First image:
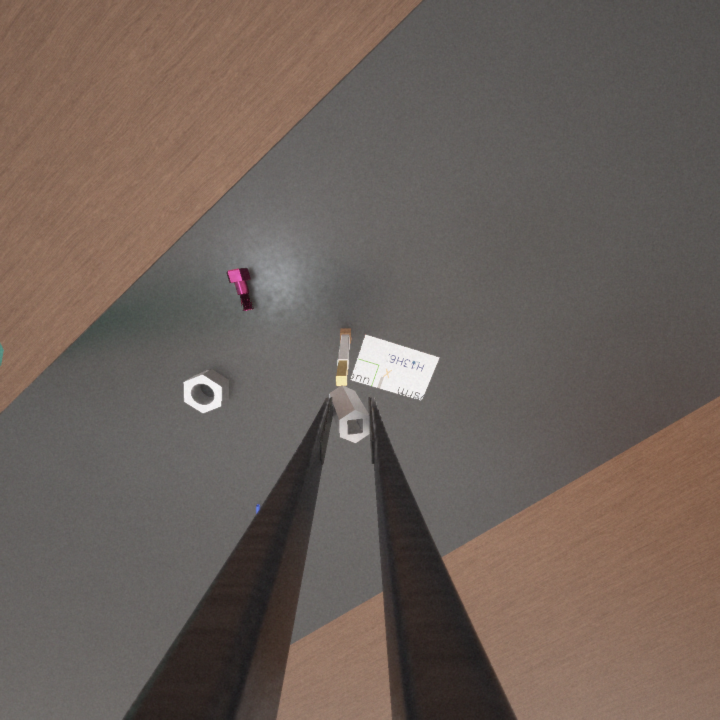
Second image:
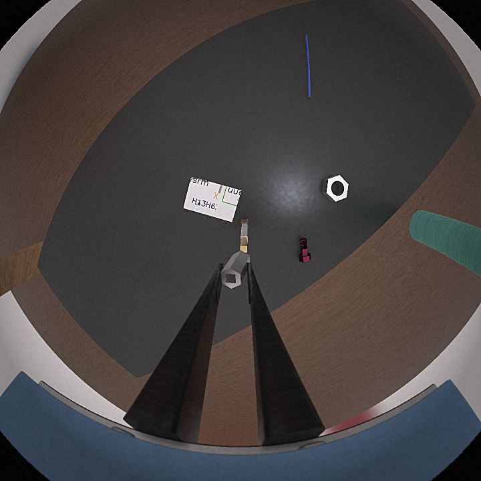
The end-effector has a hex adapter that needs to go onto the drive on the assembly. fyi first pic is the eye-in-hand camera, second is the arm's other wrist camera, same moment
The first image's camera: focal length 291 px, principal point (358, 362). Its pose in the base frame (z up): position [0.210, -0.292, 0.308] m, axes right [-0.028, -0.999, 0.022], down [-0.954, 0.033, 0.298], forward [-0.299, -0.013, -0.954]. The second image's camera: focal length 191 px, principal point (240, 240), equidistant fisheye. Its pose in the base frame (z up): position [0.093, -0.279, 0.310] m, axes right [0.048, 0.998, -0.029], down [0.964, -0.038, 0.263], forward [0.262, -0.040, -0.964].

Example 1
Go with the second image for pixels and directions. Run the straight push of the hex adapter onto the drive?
Not yet. Tilt the hex adapter's rear end 11° right and 3° closer to the camera, pivoting on its leading end. Shift the hex adapter 1.4 mm right. Then push it straight on.
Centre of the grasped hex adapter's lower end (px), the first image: (342, 398)
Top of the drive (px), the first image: (341, 380)
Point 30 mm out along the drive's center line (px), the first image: (339, 401)
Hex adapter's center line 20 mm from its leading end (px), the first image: (349, 414)
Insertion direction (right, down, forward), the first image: [-0.02, -0.30, 0.95]
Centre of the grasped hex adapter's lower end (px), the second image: (241, 259)
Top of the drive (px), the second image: (243, 249)
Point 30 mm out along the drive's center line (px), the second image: (243, 261)
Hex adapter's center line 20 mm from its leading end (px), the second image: (235, 270)
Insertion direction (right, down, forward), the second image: [0.03, -0.26, 0.96]
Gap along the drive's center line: 26.0 mm
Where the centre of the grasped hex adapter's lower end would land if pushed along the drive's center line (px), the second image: (242, 249)
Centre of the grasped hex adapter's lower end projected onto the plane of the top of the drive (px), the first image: (343, 380)
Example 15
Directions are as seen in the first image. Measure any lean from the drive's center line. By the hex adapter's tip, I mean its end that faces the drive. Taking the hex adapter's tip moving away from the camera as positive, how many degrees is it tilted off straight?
4°
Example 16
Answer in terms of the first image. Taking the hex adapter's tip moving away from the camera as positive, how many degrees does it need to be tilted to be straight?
-4°
